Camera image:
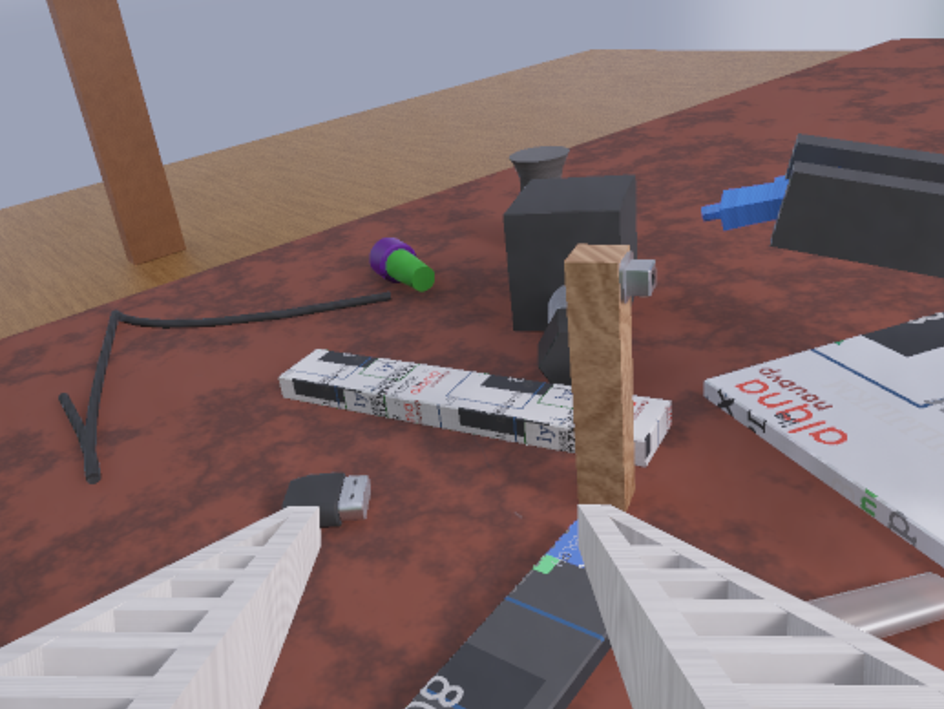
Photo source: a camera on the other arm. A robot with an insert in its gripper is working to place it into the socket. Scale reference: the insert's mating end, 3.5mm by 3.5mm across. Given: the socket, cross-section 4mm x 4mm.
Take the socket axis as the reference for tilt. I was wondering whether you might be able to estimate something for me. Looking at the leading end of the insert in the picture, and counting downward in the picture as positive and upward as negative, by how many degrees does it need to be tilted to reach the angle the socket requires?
-11°

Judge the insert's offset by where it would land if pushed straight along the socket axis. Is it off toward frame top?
Yes

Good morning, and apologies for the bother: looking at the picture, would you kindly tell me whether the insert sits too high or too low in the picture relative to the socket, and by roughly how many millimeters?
Too high, by 16 mm

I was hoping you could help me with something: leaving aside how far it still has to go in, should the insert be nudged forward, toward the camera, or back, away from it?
forward
